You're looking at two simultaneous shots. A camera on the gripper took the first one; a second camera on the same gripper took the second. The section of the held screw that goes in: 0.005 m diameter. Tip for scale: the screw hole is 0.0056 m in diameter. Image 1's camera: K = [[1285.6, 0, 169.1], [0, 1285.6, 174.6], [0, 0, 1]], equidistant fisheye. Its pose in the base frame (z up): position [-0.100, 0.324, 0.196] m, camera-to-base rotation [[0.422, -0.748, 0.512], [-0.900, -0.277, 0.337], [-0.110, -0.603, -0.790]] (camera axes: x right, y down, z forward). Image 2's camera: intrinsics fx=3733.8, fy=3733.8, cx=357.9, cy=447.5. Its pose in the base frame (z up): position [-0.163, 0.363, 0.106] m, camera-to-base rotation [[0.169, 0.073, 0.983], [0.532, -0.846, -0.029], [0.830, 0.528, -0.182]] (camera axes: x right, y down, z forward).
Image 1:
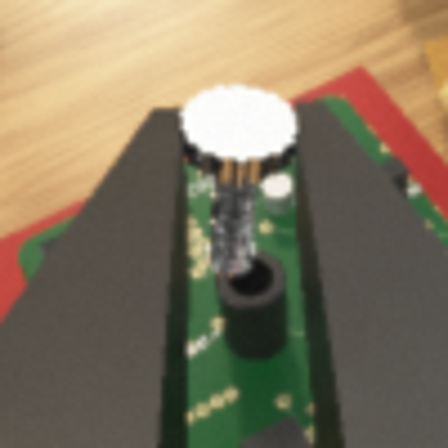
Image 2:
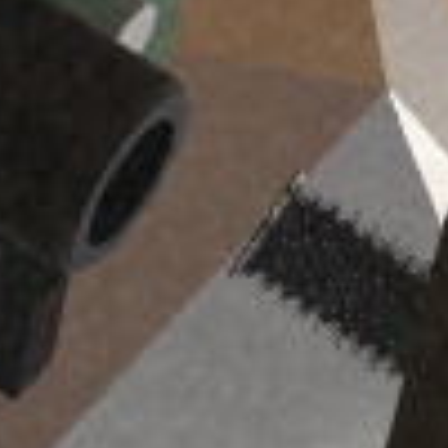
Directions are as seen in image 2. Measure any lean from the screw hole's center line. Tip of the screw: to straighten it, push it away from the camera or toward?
Away
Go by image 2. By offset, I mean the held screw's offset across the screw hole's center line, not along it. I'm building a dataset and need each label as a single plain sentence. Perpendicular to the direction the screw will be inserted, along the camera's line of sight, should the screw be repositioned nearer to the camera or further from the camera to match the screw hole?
It should be repositioned further from the camera.
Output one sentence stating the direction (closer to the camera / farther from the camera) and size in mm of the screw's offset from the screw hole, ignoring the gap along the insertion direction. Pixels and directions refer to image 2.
The screw is 2.2 mm closer to the camera.
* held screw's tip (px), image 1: (229, 262)
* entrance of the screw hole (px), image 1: (250, 277)
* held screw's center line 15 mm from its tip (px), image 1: (237, 162)
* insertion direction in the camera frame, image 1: [0.11, 0.60, 0.79]
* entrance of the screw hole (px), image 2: (131, 182)
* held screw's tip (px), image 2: (261, 222)
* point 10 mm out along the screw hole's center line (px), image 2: (354, 322)
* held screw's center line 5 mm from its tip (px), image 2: (375, 298)
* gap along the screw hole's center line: 0.56 cm
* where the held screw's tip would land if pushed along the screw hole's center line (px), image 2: (136, 143)
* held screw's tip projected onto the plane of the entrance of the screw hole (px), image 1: (233, 288)
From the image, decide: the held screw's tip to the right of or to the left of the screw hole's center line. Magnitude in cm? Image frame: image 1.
0.22 cm left
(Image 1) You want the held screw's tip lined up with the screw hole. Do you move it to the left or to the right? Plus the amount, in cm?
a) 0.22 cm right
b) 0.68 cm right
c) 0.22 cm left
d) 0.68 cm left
a
